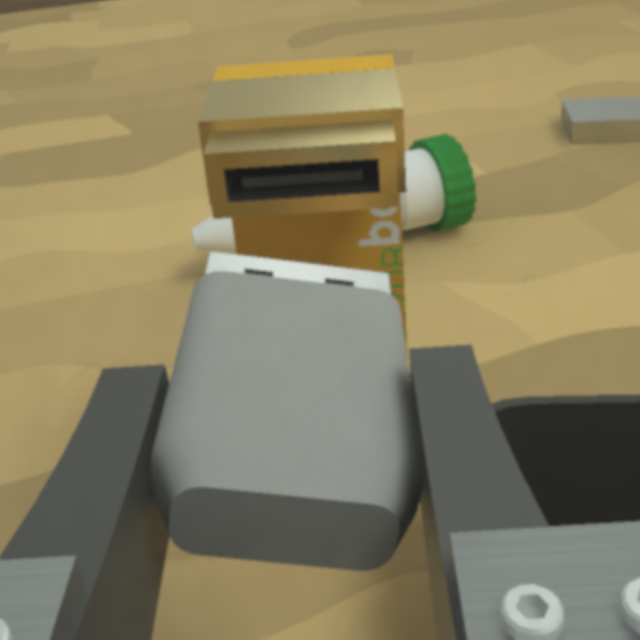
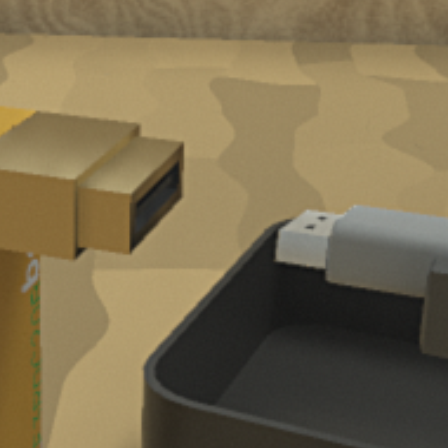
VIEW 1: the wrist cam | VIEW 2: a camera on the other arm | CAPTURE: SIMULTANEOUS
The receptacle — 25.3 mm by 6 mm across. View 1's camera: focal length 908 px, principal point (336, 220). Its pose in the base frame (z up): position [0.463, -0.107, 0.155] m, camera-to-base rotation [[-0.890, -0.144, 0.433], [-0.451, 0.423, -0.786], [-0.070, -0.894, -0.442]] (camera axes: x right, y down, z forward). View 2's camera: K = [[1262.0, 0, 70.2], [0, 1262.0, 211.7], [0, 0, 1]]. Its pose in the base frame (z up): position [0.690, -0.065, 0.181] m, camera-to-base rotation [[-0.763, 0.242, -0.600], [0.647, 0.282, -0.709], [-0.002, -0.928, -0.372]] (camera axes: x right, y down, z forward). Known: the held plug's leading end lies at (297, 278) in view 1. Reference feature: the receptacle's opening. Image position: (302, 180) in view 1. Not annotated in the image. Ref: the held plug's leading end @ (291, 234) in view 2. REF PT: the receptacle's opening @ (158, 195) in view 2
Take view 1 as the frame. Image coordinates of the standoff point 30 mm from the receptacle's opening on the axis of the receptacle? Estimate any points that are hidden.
(296, 271)
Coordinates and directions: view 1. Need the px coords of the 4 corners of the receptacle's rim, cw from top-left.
(223, 169), (378, 158), (380, 192), (227, 202)
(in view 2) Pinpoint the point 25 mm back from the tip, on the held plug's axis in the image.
(431, 255)
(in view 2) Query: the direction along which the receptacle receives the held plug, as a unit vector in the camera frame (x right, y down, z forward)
[-0.92, -0.14, 0.36]
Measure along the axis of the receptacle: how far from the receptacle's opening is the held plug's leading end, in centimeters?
2.59 cm
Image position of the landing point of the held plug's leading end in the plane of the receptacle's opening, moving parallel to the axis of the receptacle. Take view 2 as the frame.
(157, 213)
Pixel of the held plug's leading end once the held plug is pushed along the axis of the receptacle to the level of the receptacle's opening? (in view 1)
(302, 200)
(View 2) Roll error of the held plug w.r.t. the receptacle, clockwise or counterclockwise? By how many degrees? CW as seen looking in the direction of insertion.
Clockwise, 12°
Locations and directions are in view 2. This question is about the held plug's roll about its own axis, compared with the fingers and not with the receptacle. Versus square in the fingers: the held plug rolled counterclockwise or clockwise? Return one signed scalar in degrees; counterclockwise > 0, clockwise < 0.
-12
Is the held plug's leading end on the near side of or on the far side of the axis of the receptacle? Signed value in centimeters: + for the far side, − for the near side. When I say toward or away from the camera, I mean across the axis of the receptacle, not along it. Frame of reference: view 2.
0.11
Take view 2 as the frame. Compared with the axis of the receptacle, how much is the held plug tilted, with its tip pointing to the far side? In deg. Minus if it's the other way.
0
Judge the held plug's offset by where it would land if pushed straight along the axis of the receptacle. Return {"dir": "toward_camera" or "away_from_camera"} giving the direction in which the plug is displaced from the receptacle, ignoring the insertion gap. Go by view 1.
{"dir": "away_from_camera"}
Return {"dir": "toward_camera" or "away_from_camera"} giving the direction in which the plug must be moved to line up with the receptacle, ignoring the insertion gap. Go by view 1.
{"dir": "toward_camera"}
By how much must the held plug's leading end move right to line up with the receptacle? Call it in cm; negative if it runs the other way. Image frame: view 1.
-0.03
